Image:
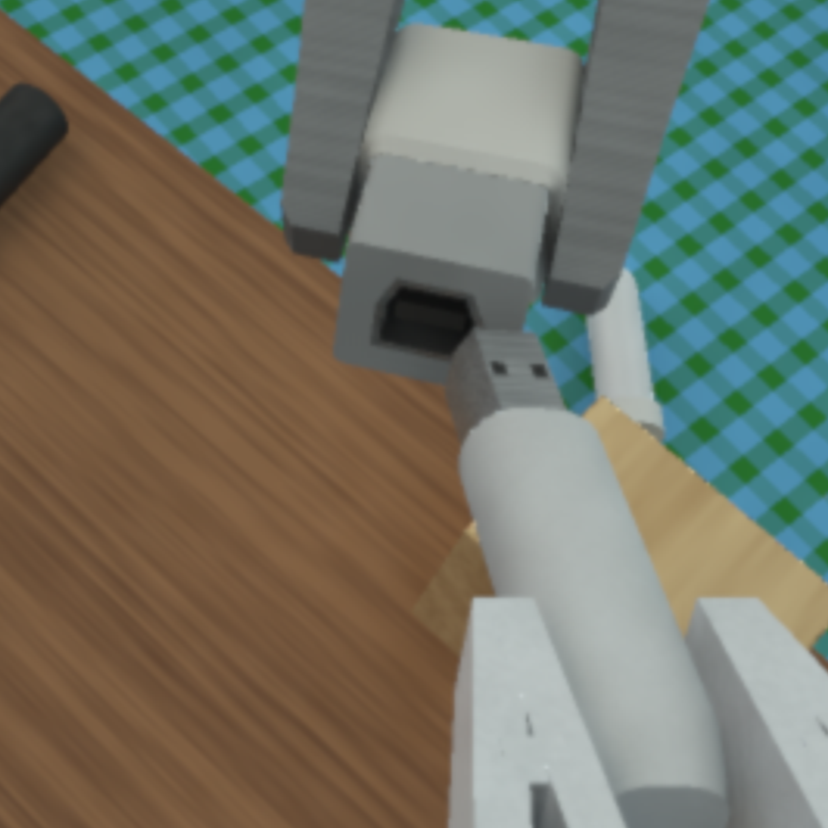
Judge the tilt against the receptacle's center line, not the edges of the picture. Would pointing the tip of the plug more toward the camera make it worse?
No
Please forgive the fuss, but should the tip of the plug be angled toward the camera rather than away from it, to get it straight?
Yes
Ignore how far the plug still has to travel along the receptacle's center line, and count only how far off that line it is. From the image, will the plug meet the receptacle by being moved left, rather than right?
Yes
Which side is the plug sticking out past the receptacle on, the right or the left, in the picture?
right
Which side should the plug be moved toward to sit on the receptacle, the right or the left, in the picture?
left
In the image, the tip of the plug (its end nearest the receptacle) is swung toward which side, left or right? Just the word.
left
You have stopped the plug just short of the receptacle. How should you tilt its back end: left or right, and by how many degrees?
Left, 19°
